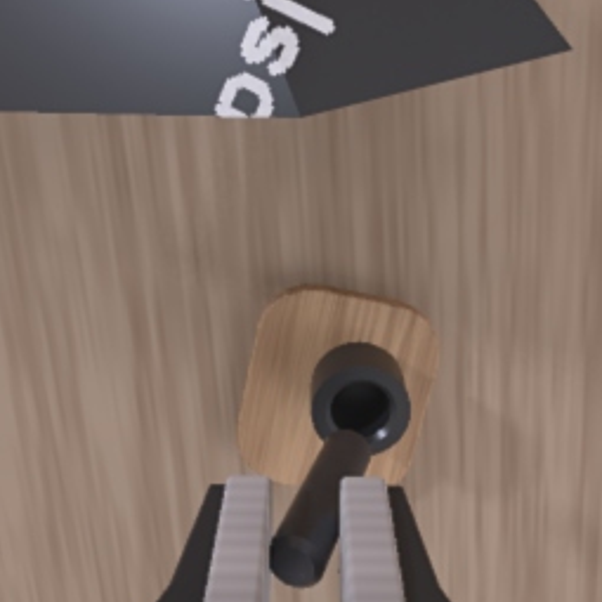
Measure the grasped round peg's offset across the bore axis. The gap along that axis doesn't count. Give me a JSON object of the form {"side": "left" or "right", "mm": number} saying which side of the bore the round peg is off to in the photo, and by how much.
{"side": "left", "mm": 2.7}
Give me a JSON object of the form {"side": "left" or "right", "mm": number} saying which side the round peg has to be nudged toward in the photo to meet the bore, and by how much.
{"side": "right", "mm": 2.7}
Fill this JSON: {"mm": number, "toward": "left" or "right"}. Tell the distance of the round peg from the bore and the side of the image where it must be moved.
{"mm": 2.7, "toward": "right"}
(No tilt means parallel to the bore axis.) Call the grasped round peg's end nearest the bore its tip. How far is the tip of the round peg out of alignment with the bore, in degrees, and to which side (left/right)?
16 degrees, right
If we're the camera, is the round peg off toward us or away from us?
away from us
